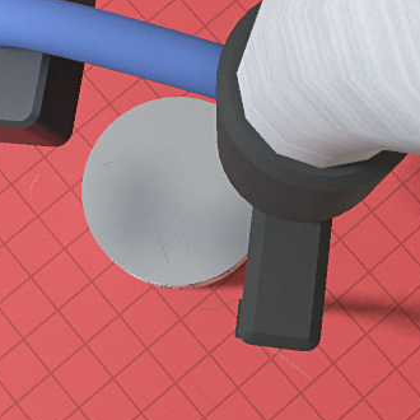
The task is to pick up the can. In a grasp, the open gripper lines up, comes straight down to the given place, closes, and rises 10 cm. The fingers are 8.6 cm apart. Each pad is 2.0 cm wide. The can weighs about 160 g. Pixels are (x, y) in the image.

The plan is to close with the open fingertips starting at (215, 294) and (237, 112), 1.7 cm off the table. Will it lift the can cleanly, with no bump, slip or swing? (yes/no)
yes
